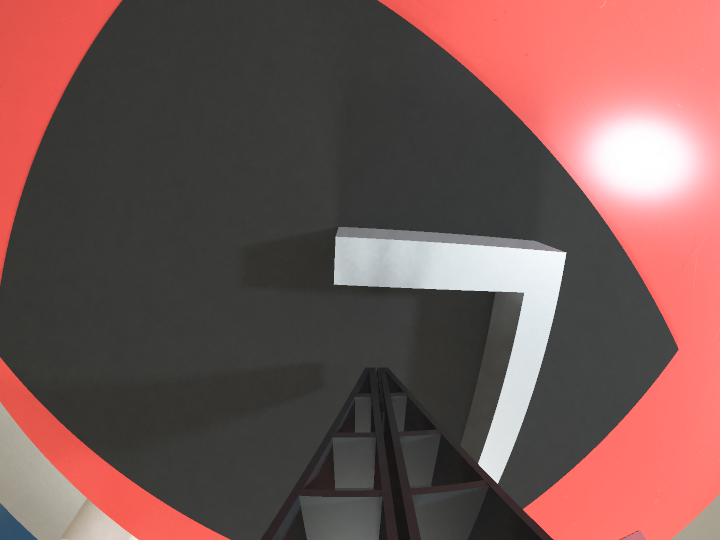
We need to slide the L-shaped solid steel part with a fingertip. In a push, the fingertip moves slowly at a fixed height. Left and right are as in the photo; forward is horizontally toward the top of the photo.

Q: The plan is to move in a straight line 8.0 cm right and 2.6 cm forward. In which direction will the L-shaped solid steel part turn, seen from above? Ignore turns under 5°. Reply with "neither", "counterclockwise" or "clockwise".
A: neither

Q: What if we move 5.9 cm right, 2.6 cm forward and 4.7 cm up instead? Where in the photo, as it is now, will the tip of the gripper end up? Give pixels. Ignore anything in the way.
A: (576, 375)

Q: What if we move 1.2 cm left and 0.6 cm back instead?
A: (347, 392)
